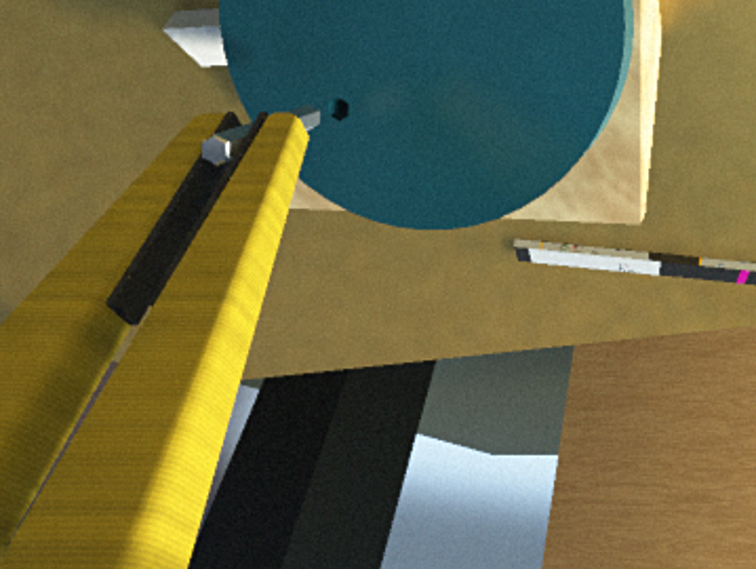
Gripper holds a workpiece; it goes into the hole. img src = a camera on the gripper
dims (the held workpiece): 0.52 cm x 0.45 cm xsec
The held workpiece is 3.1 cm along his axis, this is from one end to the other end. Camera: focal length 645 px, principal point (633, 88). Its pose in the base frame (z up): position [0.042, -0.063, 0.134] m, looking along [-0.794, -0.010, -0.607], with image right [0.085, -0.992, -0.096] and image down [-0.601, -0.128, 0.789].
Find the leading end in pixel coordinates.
(310, 116)
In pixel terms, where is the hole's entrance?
(338, 109)
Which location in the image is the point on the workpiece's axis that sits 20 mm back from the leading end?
(254, 136)
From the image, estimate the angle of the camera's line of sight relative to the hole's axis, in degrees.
34
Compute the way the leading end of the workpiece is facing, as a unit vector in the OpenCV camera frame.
[0.00, -0.13, 0.99]
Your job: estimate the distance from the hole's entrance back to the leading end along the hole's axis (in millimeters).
9.2
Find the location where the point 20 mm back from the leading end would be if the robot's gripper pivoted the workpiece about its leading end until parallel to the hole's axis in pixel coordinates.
(240, 137)
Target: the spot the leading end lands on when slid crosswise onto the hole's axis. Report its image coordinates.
(313, 116)
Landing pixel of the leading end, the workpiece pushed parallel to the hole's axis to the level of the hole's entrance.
(335, 109)
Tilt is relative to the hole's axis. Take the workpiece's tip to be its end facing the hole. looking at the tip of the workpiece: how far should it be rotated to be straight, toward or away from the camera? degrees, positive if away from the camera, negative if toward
-8°
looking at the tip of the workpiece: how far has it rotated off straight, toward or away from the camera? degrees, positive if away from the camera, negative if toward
+8°
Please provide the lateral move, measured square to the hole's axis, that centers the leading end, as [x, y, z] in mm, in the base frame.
[0.1, -0.7, 0.0]
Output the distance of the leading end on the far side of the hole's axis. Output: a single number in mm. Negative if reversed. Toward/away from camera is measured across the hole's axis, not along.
0.7
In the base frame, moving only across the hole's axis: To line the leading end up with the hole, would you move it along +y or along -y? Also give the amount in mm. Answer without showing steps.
0.7 mm -y
